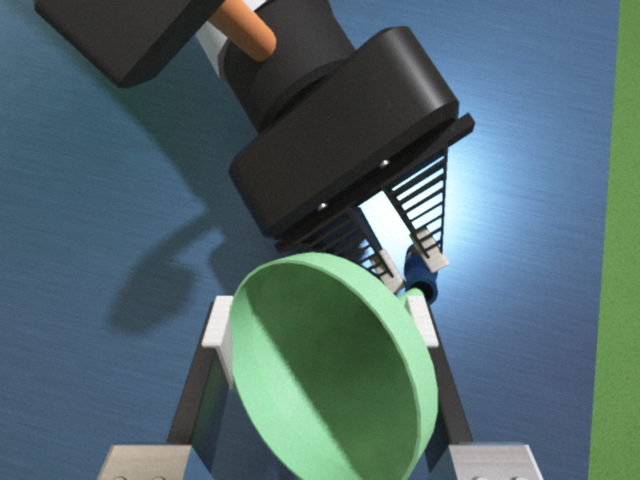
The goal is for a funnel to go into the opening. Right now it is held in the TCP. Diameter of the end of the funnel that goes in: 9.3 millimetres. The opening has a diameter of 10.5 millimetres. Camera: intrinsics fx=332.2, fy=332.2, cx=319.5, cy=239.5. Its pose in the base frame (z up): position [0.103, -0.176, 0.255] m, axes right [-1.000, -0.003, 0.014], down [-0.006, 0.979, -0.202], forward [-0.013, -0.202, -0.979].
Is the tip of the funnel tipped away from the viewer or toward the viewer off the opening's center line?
away
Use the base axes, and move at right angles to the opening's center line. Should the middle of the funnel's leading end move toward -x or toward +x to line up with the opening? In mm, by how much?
-x, 2.2 mm
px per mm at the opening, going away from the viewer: 2.1
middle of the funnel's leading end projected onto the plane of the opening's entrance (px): (415, 293)
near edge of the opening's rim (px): (421, 281)
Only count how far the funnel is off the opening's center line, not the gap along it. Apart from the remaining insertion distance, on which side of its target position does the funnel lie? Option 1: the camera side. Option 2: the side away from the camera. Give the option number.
2
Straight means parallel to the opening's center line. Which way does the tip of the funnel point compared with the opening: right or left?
Right
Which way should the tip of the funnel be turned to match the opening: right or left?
Left
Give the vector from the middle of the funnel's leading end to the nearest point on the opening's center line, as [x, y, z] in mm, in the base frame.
[-2.2, -0.6, 1.0]
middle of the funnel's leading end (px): (415, 296)
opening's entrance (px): (421, 292)
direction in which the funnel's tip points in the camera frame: [0.61, -0.15, 0.78]
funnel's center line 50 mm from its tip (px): (356, 339)
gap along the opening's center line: 3.8 mm
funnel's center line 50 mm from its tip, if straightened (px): (415, 355)
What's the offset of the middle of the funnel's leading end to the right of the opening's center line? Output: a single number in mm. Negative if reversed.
-2.3
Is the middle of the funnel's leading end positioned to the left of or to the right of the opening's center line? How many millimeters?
left, 2.3 mm
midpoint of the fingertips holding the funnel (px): (319, 319)
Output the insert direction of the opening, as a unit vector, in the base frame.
[-0.29, -0.38, -0.88]
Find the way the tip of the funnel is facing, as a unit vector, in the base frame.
[-0.62, -0.30, -0.73]
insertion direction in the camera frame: [0.28, -0.19, 0.94]
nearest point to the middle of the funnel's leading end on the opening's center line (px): (421, 295)
